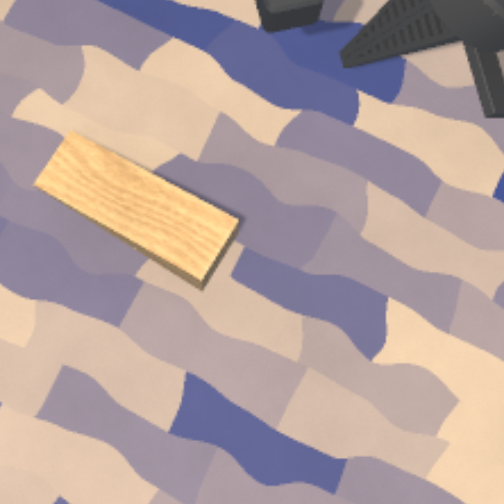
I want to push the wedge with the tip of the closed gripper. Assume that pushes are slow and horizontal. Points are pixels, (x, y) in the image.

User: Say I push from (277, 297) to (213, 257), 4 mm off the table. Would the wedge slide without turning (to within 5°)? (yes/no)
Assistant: yes
